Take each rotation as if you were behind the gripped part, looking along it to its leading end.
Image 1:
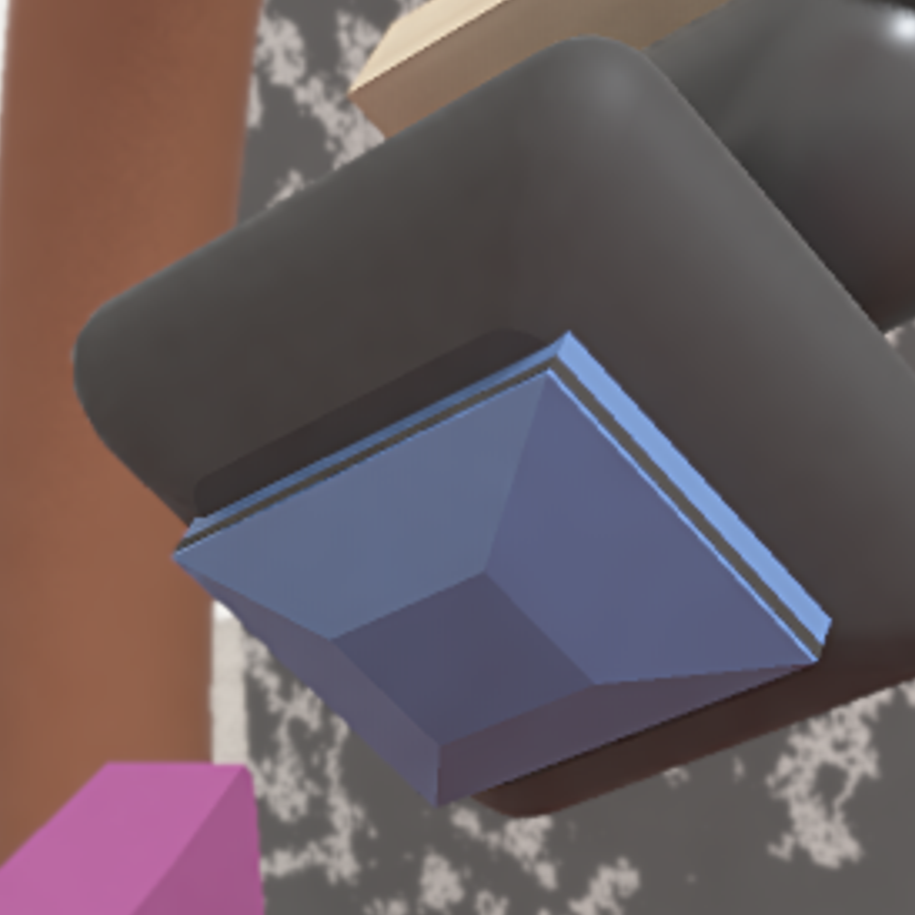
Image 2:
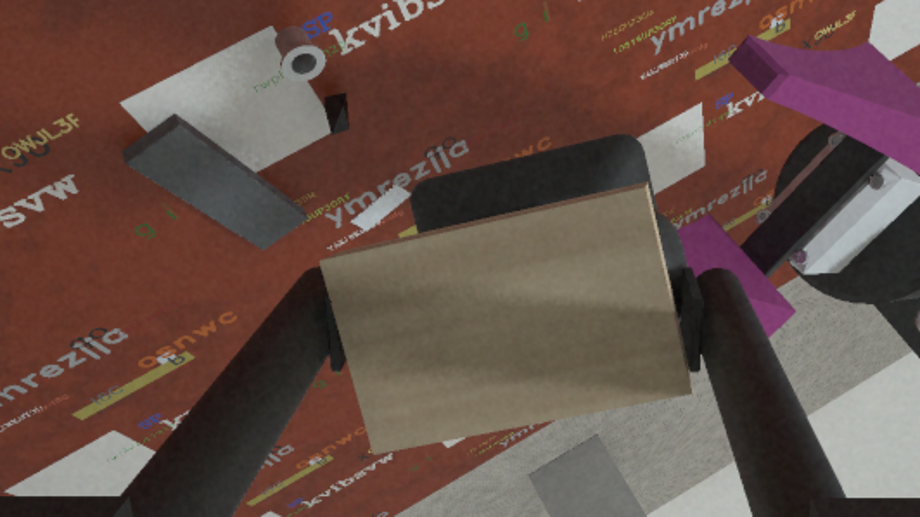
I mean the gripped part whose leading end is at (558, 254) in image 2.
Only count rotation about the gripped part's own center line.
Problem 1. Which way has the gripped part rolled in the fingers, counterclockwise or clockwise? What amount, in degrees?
counterclockwise, 13.5°
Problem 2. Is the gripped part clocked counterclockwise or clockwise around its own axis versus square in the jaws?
counterclockwise
